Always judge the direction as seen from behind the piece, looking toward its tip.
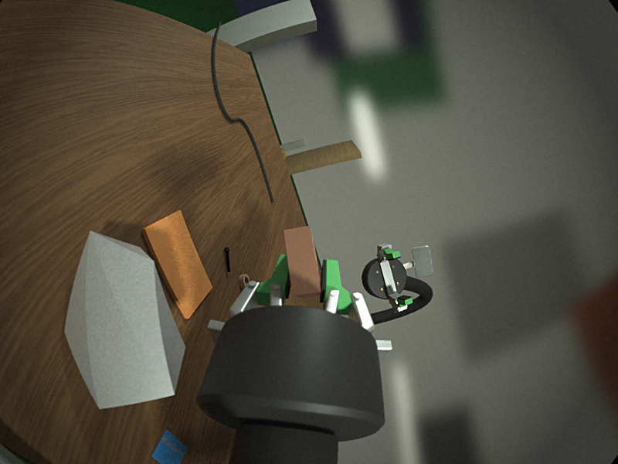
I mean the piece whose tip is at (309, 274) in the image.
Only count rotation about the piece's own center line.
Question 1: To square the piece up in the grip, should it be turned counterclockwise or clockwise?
clockwise

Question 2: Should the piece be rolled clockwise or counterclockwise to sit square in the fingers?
clockwise
